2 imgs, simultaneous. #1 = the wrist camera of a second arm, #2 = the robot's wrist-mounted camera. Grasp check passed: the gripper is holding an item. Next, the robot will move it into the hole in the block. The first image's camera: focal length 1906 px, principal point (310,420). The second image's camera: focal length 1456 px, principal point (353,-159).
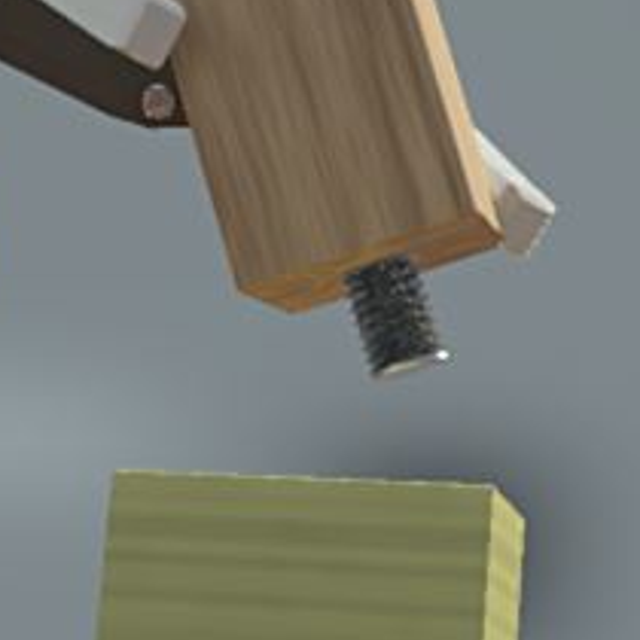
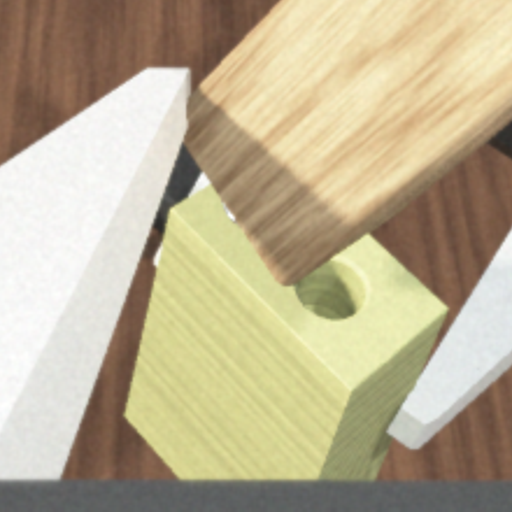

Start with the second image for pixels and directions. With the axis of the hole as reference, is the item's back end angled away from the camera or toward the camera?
Toward
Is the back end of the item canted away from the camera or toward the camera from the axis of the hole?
Toward
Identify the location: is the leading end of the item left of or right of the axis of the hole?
Left
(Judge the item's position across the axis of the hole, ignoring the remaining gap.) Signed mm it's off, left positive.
13.4 mm
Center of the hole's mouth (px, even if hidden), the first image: (271,493)
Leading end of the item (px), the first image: (409,370)
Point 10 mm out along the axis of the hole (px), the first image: (281,386)
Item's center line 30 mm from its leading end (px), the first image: (322,78)
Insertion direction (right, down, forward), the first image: [-0.08, 0.98, -0.18]
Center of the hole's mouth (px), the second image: (332,286)
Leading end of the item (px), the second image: (247,202)
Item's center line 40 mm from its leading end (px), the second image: (431,34)
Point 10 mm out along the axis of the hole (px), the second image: (348,239)
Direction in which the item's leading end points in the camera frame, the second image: [-0.53, 0.60, 0.60]
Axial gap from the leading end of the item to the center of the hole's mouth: 13.9 mm
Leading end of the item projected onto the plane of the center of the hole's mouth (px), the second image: (229,270)
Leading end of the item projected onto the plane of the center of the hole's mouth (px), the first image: (399,512)
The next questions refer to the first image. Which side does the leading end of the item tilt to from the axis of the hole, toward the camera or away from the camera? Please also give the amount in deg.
Away, 4°
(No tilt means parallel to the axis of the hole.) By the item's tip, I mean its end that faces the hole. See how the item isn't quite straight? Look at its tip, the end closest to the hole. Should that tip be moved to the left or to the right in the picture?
Left
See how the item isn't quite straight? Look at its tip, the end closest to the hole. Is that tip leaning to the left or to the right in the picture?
Right
